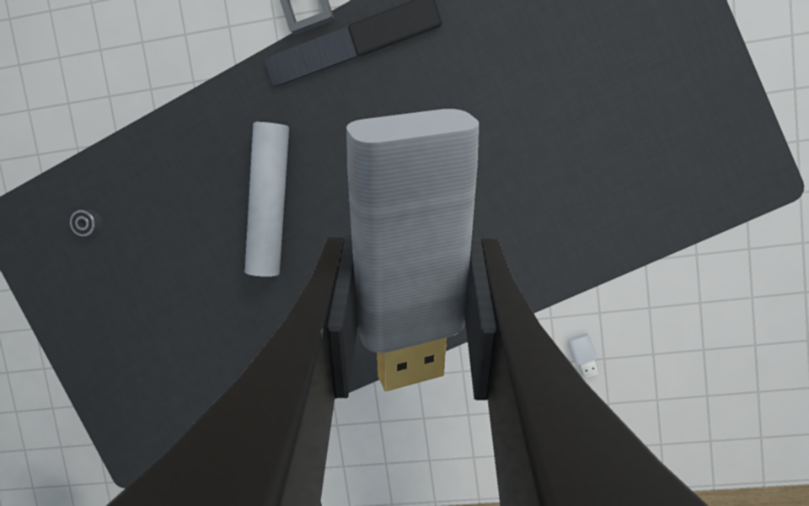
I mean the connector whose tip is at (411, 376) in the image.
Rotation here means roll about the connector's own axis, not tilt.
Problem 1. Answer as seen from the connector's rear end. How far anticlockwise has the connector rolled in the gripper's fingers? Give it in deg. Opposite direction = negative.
20

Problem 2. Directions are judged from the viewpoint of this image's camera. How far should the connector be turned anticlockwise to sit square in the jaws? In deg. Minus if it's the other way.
-20

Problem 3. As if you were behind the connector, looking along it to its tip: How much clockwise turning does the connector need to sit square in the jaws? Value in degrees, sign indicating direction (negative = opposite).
20
